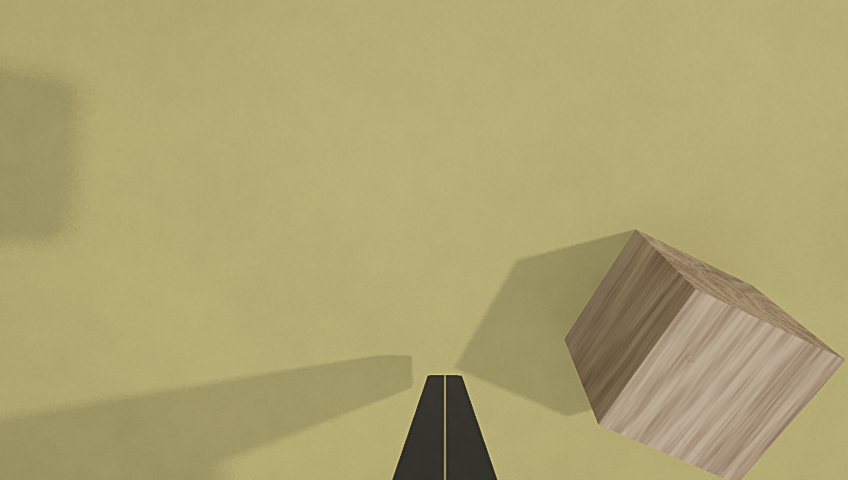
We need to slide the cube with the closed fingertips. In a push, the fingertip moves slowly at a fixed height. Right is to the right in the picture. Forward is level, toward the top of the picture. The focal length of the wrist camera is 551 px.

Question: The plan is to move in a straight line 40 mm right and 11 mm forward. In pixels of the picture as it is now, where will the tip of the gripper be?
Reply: [622, 351]

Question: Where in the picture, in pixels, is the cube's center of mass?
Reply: [683, 348]

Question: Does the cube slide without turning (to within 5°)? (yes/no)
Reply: yes
